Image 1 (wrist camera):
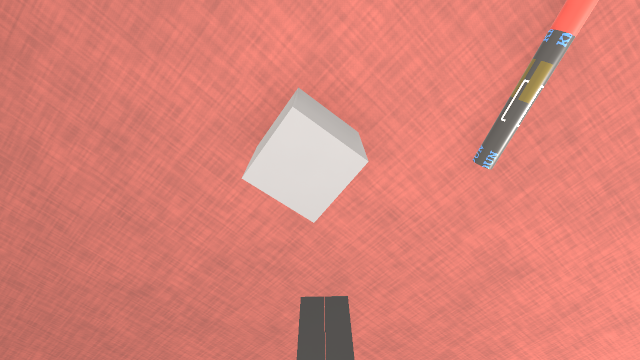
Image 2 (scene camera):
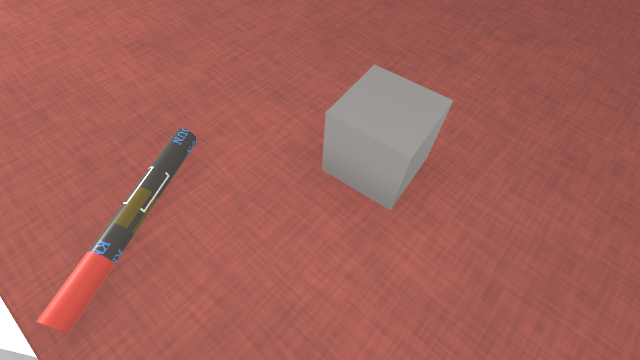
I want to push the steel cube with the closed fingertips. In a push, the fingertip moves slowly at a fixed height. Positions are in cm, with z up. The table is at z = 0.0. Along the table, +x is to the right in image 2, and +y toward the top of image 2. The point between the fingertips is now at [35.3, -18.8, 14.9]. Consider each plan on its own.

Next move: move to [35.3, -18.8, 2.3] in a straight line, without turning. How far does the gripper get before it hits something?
About 9.1 cm

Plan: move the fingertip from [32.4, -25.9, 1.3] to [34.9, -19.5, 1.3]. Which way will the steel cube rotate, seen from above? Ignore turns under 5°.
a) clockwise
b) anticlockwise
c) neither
a

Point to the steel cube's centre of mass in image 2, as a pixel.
[382, 137]
